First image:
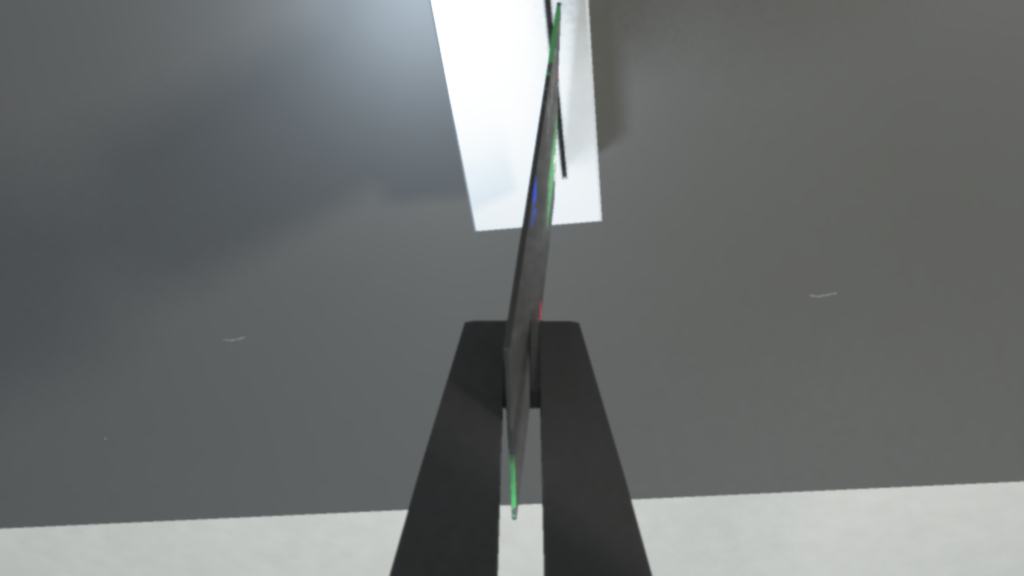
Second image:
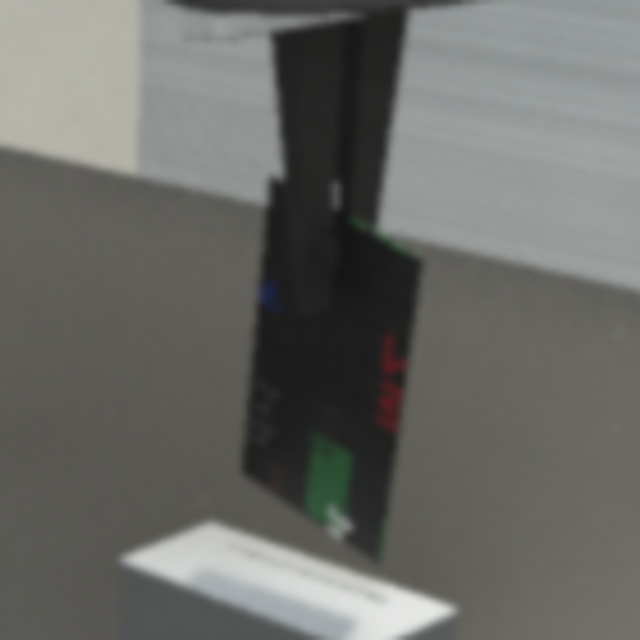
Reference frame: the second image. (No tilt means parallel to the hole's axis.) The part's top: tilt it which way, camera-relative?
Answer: Away from the camera.

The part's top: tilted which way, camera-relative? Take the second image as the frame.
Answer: Toward the camera.

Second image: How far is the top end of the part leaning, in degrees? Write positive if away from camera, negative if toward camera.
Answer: -10.5°

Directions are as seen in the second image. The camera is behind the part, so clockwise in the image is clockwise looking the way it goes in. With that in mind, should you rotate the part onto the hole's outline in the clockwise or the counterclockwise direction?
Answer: Rotate it in the counterclockwise direction.

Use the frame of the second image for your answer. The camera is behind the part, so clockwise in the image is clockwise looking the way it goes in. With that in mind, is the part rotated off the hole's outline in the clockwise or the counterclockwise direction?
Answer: It's rotated off in the clockwise direction.

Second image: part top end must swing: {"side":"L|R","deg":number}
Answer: {"side":"L","deg":3.4}

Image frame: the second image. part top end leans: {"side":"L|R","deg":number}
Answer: {"side":"R","deg":3.4}
